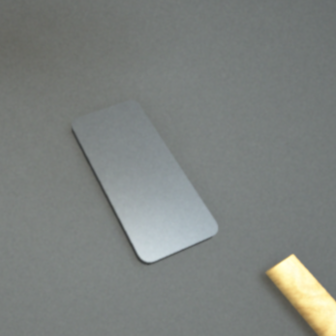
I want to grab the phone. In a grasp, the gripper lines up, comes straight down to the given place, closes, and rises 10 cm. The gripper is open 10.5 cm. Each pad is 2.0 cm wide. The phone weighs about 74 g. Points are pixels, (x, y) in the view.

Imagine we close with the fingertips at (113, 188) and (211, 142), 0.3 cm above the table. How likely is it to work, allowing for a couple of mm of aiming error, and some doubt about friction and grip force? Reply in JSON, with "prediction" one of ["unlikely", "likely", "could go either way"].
{"prediction": "unlikely"}
